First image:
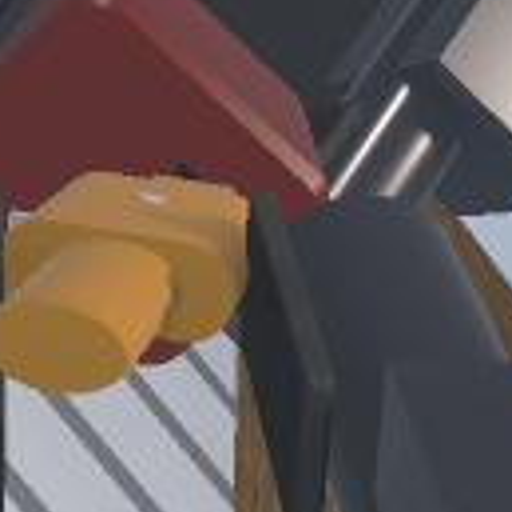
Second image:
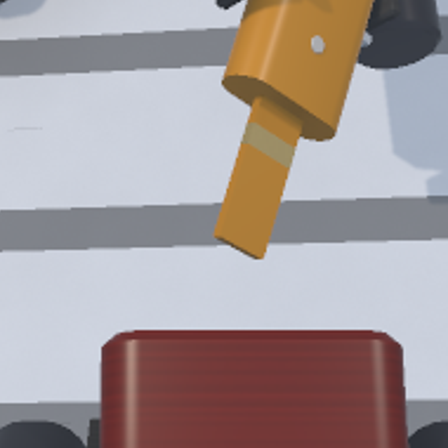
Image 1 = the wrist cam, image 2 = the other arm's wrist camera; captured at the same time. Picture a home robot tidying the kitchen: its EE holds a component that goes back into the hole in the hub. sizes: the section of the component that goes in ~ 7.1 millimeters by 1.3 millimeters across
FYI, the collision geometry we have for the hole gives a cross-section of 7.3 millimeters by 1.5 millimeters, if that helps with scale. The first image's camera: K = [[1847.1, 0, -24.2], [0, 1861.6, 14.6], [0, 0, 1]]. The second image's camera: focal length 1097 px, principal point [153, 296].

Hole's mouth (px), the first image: [204, 194]
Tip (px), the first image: [193, 187]
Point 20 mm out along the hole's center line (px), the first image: [216, 285]
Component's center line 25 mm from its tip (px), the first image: [147, 240]
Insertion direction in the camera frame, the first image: [0.06, -0.30, 0.95]
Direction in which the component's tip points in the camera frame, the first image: [0.25, -0.07, 0.96]
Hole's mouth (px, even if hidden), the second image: [197, 345]
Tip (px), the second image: [238, 248]
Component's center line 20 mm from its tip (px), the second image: [284, 94]
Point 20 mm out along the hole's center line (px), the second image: [195, 182]
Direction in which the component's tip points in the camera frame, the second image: [-0.29, 0.93, -0.22]
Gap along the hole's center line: 10.9 mm
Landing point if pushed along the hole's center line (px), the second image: [240, 340]
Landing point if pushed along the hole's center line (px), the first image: [188, 143]

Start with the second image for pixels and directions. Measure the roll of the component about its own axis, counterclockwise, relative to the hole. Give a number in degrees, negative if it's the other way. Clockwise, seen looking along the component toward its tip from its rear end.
+38

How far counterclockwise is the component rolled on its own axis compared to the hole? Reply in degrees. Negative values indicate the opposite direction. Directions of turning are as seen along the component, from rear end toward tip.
+38

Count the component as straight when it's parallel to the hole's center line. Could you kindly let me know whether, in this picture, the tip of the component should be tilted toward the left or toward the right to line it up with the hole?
The tip should be tilted toward the right.

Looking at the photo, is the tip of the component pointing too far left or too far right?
It's pointing too far left.

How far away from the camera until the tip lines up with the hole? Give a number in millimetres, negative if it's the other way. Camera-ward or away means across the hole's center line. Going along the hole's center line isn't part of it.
+2.3

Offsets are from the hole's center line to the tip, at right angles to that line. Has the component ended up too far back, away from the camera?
No

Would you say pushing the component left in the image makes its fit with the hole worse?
No

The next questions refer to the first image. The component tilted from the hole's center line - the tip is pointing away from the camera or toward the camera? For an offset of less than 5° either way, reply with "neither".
Away

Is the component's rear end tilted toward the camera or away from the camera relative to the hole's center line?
Toward
